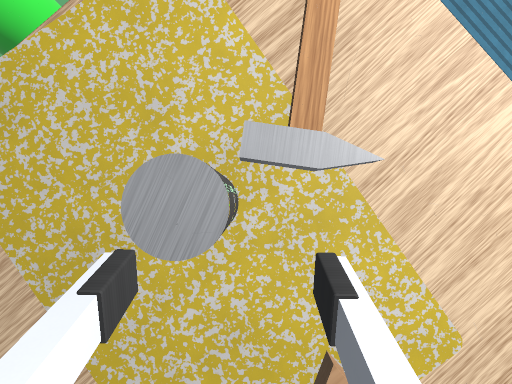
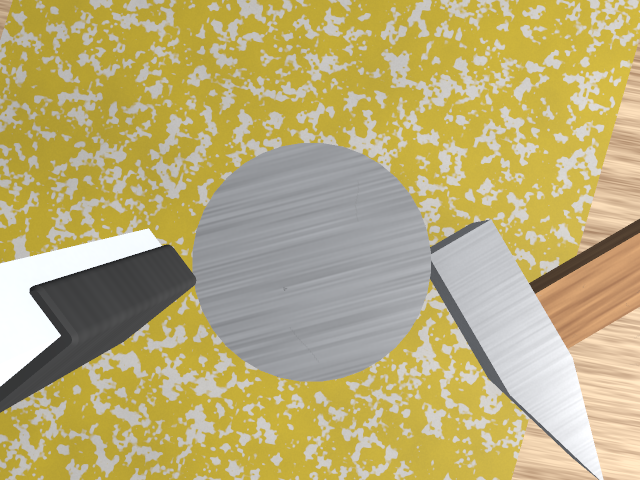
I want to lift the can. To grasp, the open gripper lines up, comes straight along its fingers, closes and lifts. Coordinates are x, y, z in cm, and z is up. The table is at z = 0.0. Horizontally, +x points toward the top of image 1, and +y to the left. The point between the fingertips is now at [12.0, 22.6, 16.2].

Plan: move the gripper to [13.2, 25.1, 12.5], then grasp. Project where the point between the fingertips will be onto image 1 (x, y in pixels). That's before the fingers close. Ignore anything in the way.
[183, 233]

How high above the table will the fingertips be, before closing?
12.5 cm

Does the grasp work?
Yes

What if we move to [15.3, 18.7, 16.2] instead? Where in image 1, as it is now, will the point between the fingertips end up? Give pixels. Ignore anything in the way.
[319, 192]

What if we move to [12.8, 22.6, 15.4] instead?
[227, 250]

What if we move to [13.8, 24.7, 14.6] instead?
[181, 226]

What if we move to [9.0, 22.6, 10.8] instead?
[232, 306]

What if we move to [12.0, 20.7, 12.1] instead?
[267, 255]

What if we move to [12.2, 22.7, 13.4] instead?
[228, 257]

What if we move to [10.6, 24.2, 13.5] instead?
[197, 289]
